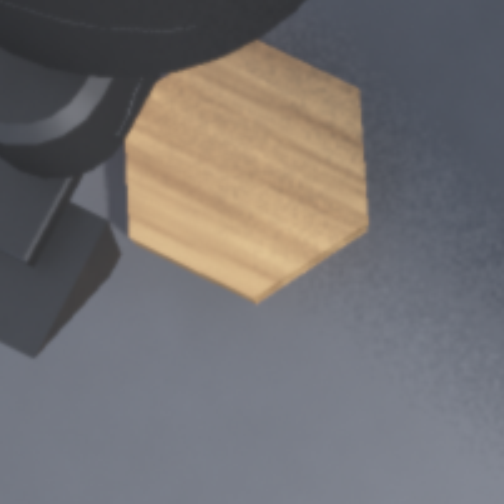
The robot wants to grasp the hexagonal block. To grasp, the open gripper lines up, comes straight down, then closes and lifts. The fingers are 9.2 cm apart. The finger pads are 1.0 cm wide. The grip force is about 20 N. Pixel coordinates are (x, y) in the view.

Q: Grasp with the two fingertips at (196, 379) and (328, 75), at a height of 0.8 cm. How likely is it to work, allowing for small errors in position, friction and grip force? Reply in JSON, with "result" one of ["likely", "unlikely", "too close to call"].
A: {"result": "too close to call"}
